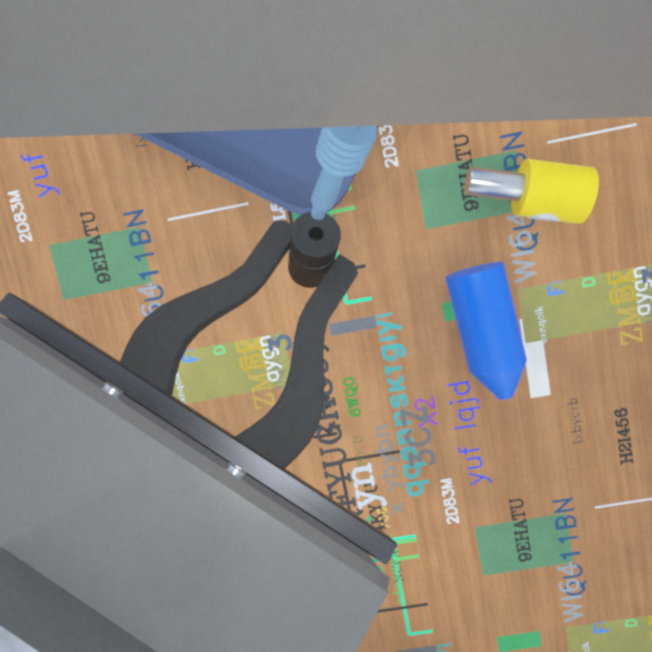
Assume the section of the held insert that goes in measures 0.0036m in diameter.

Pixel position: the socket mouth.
[316, 233]
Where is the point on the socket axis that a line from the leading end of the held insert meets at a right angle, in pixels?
[318, 218]
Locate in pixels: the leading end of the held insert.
[317, 213]
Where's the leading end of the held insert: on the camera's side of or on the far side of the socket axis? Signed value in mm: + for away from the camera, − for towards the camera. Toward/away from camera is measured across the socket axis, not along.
1
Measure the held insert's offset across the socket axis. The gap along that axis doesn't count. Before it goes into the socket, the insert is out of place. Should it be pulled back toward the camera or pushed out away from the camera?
Pulled back
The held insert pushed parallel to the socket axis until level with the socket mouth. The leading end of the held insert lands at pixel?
[315, 228]
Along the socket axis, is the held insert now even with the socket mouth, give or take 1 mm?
No
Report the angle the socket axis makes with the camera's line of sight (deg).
25.9
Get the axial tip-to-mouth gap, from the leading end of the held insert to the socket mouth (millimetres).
9
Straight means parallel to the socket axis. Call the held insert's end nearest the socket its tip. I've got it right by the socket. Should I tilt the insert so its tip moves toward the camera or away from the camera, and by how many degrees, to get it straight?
Tip away from the camera, 1.7°
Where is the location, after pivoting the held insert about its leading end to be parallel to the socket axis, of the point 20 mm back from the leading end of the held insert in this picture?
[325, 171]
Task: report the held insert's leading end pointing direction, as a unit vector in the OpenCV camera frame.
[-0.20, 0.29, 0.94]
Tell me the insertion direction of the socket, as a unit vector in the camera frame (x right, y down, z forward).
[-0.10, 0.28, 0.95]
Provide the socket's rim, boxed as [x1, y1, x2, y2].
[308, 226, 323, 240]
